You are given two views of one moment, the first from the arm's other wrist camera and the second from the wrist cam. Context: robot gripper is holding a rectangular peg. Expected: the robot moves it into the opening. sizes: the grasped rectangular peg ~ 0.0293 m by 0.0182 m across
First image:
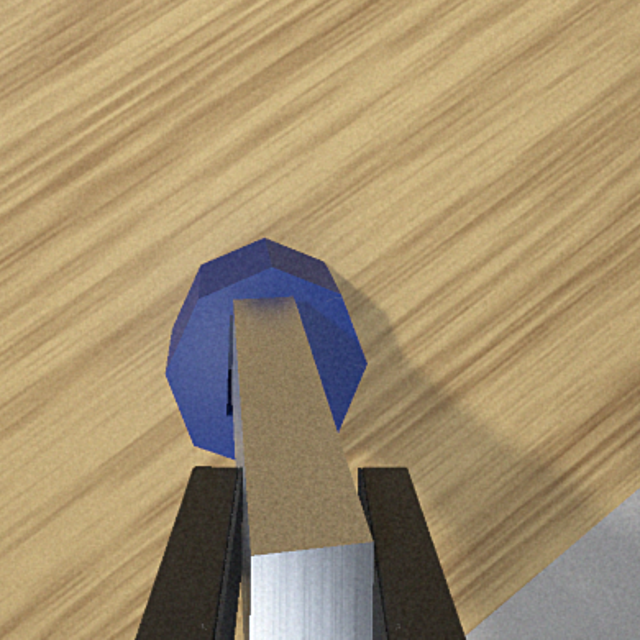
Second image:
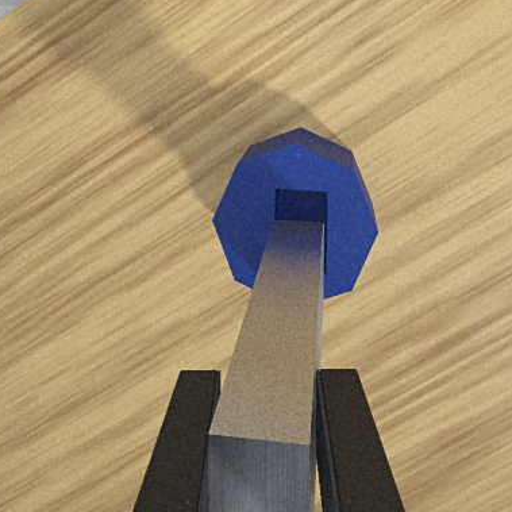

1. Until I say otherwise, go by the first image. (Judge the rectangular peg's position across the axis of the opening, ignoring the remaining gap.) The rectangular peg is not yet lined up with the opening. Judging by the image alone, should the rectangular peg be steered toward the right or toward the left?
Toward the left
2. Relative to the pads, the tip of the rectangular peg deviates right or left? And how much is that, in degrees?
8.0 degrees left
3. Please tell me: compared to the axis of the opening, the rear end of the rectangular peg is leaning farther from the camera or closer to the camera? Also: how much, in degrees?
1.1 degrees closer
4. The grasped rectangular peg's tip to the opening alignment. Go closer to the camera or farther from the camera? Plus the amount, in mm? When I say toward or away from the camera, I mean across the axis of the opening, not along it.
8 mm farther
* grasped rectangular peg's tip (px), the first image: [263, 347]
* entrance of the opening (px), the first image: [260, 364]
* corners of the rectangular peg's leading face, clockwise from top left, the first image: [233, 299], [293, 296], [292, 393], [232, 398]
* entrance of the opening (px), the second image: [300, 231]
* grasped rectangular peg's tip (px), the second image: [298, 260]
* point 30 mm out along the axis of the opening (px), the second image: [293, 270]
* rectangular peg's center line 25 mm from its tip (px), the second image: [292, 300]
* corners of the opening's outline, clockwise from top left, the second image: [275, 188], [327, 191], [326, 274], [273, 269]
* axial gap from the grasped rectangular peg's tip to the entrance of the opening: 6 mm
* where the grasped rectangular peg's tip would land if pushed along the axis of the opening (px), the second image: [299, 253]
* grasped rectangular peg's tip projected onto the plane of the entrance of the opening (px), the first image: [261, 337]
